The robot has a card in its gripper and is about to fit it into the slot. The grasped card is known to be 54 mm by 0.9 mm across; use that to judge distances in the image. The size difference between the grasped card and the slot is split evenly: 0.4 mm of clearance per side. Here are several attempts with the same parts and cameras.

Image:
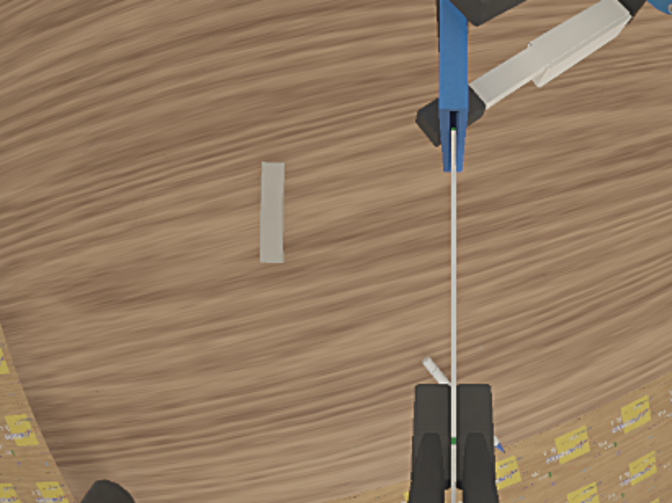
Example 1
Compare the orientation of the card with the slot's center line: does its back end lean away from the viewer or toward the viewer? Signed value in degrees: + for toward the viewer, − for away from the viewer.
0
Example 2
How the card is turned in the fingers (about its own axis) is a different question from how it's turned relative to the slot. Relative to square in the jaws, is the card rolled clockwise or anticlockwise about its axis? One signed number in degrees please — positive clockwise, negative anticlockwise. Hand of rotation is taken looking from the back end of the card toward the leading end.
0
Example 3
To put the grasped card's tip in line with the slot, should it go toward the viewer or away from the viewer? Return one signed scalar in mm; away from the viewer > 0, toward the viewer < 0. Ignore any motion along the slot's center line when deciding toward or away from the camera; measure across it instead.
0.0
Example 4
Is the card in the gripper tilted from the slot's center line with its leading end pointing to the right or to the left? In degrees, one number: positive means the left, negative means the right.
0
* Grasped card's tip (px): (453, 159)

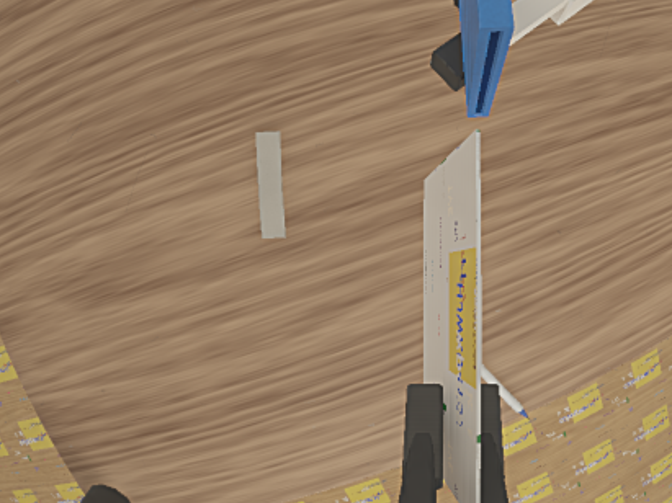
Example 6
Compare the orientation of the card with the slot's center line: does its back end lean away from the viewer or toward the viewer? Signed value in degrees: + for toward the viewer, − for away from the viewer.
4
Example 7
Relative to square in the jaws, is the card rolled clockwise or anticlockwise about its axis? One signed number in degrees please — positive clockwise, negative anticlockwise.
15
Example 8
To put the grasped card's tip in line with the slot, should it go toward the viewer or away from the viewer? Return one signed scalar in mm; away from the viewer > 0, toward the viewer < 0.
-19.9
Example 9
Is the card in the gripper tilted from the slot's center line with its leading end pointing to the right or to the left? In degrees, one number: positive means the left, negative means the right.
-4
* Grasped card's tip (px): (446, 159)

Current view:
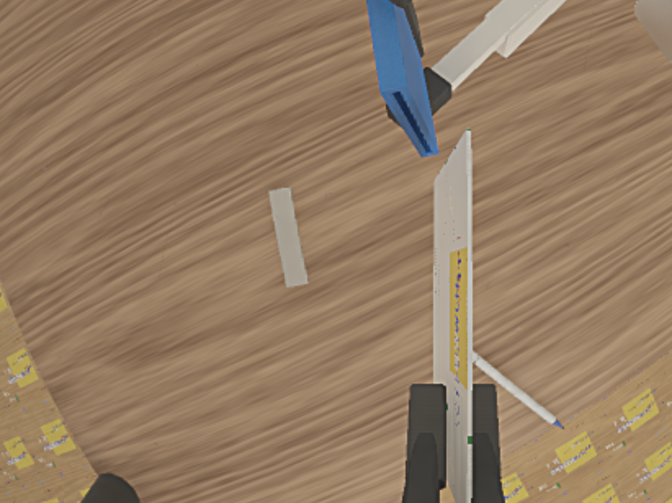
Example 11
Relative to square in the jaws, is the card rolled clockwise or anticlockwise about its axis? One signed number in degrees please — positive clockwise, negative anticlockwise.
9
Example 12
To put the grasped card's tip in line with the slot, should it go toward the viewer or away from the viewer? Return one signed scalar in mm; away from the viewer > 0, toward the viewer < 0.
0.3
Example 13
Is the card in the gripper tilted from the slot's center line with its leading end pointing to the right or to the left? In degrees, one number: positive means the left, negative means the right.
-11
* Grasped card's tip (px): (448, 159)

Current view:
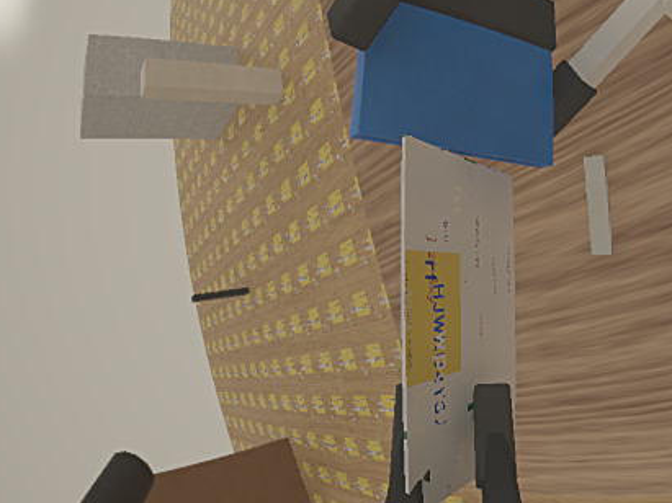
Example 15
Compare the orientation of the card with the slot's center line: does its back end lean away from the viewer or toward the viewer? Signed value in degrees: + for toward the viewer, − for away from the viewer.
3
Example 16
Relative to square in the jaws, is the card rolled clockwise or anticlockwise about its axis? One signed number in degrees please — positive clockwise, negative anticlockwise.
-32
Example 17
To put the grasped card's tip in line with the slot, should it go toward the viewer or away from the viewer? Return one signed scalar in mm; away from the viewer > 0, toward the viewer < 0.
-2.8
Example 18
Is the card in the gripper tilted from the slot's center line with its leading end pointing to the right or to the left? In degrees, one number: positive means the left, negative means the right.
3
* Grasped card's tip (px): (466, 158)

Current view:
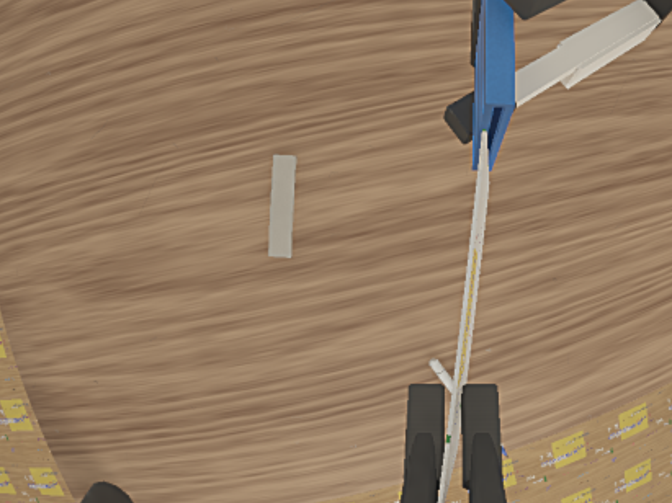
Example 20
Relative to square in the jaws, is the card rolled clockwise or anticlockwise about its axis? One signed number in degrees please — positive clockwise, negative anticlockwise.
-5
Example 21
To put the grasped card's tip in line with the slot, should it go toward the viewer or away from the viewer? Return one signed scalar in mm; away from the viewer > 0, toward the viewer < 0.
-4.8
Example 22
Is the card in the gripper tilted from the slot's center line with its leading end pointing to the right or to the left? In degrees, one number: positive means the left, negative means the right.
-5
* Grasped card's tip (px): (486, 161)

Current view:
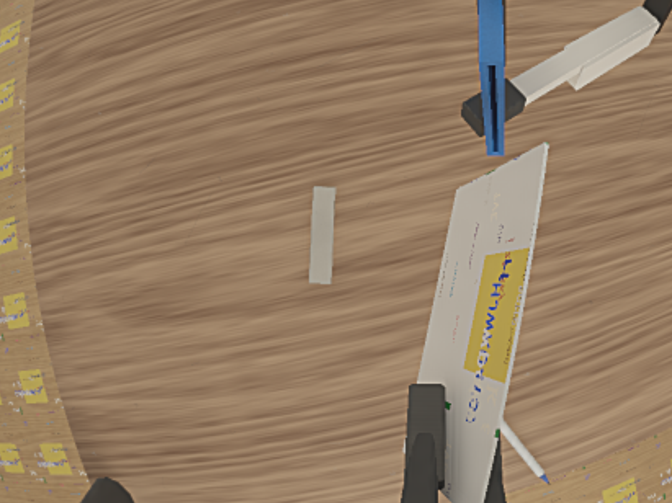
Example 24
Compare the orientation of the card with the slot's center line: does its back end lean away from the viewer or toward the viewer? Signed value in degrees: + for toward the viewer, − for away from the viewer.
0
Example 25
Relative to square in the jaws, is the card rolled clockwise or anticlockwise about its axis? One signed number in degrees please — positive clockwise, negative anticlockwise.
22
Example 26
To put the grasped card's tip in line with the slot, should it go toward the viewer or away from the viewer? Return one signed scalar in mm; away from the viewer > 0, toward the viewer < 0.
0.0
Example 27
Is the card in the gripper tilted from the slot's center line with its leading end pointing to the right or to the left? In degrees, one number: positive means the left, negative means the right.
-10
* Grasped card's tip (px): (494, 169)

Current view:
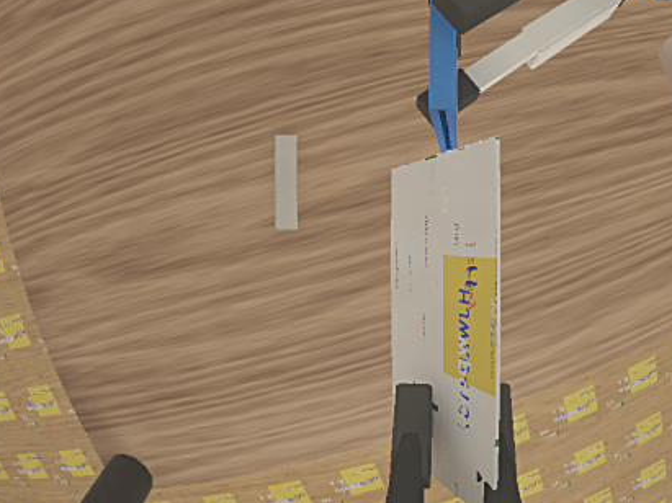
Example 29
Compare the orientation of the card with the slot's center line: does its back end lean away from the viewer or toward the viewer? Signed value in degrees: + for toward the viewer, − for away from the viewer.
0
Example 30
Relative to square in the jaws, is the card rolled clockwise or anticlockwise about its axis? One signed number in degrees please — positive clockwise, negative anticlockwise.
30
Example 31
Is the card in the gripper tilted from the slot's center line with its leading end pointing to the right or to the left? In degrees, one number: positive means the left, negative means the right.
0
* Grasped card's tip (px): (435, 155)

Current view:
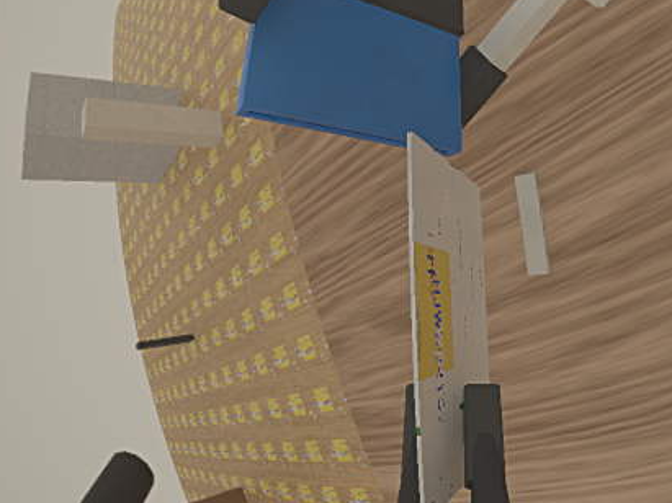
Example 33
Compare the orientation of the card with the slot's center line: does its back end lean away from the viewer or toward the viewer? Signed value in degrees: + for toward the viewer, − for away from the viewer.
2
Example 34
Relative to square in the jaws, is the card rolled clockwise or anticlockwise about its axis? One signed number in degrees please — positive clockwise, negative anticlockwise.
-19
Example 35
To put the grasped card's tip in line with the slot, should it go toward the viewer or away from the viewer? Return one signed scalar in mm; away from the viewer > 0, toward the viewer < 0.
-16.3
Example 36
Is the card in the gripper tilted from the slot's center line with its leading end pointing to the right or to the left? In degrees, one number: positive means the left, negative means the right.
1
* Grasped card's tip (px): (450, 163)
